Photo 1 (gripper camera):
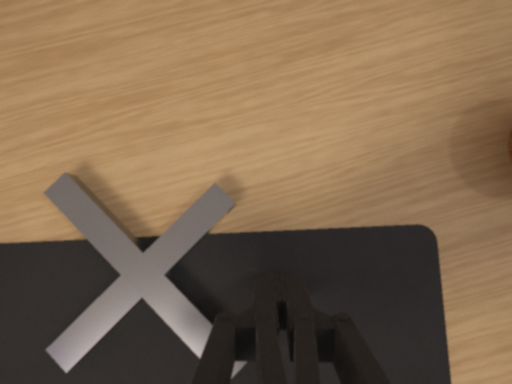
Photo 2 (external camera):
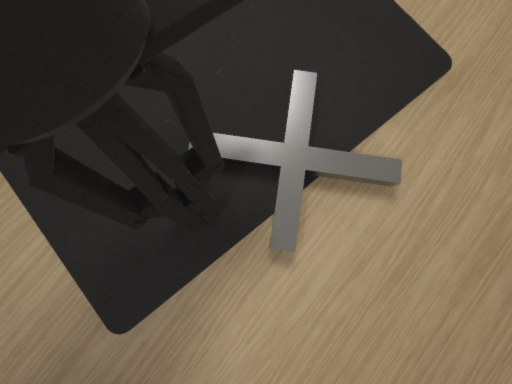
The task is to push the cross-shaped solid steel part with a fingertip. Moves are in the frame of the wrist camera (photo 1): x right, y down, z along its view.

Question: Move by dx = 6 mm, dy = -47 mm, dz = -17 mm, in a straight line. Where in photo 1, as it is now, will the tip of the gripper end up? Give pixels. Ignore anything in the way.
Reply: [295, 191]

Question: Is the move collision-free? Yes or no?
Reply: Yes

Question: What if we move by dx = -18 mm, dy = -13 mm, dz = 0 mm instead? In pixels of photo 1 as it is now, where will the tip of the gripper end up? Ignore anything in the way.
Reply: [242, 260]

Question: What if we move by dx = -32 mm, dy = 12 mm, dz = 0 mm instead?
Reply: [212, 311]
